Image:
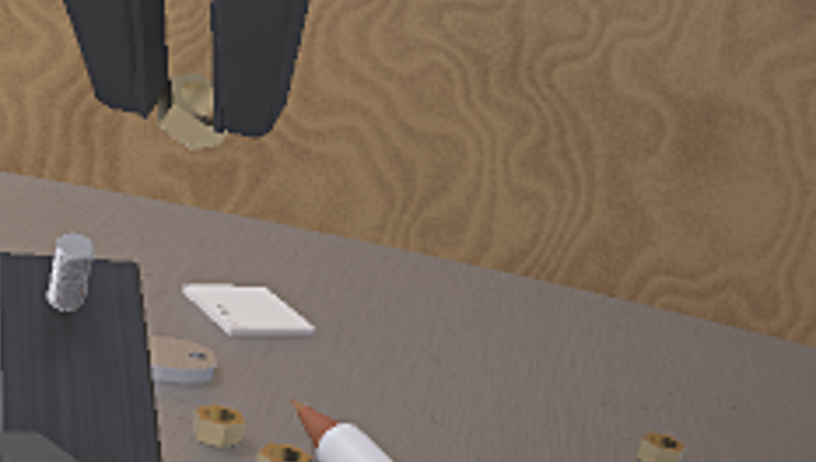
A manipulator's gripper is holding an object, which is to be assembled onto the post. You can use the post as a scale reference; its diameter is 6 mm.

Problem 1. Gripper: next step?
Swing the object's rear end 16° left and 3° away from the camera, pivoting on its leading end. Shift the object 12 mm left. Then slide it straight on.
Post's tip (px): (75, 245)
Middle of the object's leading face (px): (187, 123)
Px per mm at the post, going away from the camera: 4.3
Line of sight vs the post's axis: 48°
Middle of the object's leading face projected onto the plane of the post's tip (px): (153, 263)
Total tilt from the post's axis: 16°
